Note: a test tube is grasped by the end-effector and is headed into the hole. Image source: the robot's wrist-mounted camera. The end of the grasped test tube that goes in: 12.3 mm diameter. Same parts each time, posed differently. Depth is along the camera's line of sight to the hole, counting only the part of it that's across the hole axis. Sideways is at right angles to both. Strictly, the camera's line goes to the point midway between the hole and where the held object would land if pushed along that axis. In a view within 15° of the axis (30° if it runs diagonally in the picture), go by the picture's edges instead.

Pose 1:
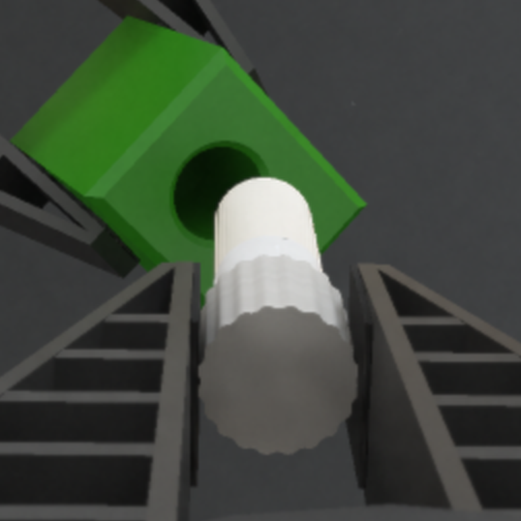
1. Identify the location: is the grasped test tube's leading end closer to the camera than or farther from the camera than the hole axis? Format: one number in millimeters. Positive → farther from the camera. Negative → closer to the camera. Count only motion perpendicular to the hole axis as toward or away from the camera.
2.0

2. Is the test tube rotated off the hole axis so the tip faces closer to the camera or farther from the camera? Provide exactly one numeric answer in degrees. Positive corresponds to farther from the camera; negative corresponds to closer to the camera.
17
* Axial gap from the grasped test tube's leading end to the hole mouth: 10.4 mm

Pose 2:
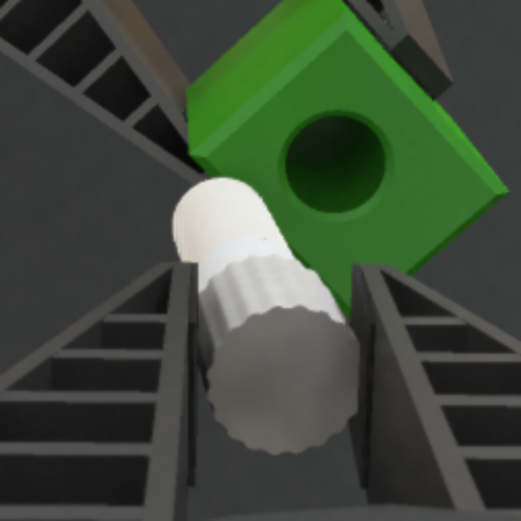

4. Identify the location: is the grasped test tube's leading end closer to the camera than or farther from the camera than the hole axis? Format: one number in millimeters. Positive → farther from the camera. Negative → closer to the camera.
3.2

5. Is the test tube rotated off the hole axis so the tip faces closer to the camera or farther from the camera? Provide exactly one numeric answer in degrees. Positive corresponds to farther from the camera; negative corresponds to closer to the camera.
-1
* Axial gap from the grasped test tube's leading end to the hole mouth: 0.7 mm

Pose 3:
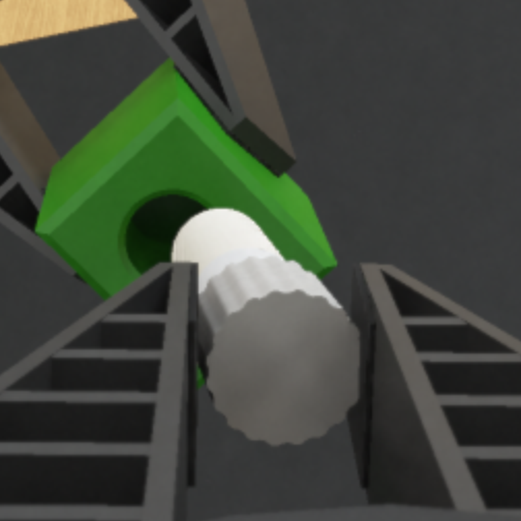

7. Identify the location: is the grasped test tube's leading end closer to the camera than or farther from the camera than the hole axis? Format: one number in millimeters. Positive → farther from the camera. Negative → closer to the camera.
-0.6

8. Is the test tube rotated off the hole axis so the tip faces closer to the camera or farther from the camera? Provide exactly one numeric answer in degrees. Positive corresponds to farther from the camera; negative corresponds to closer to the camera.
3
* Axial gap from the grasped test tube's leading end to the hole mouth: 10.4 mm
